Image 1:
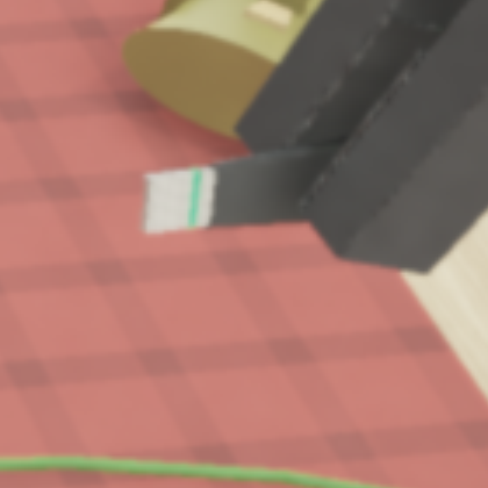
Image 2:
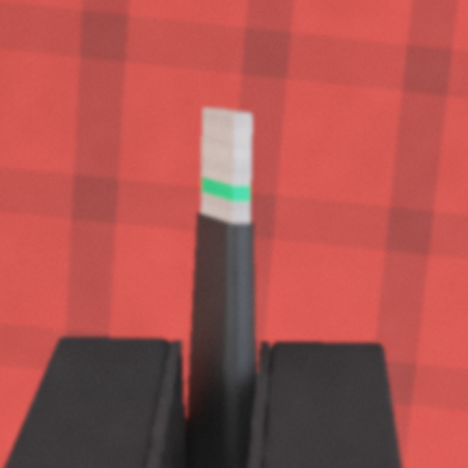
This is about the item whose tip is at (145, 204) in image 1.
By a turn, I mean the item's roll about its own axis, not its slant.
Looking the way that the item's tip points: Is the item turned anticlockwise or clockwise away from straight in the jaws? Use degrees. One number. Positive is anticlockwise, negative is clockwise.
-26
